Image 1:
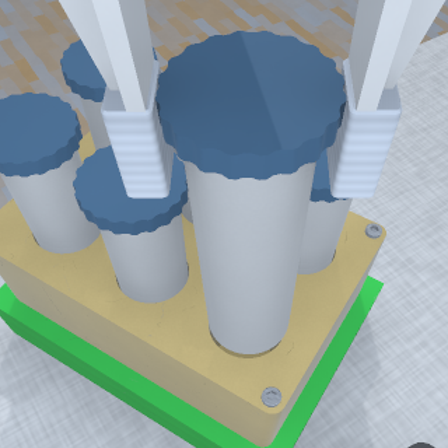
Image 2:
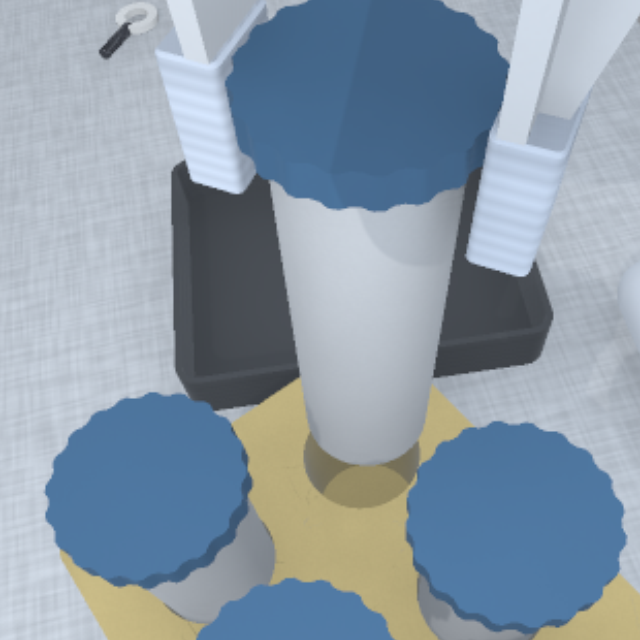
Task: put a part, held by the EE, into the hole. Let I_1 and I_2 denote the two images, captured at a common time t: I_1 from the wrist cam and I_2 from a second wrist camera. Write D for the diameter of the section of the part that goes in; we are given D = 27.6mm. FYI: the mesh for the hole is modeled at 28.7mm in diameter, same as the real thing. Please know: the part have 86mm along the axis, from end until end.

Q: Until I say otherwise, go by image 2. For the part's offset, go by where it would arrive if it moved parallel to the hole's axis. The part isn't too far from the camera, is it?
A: Yes, it is.
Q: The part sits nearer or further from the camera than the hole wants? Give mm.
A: Further, 4.5 mm.
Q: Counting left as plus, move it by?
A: 2.1 mm
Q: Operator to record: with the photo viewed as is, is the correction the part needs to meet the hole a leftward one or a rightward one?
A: Leftward
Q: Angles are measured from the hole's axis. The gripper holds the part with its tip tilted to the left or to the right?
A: The tip is tilted to the left.
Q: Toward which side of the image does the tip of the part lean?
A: Left
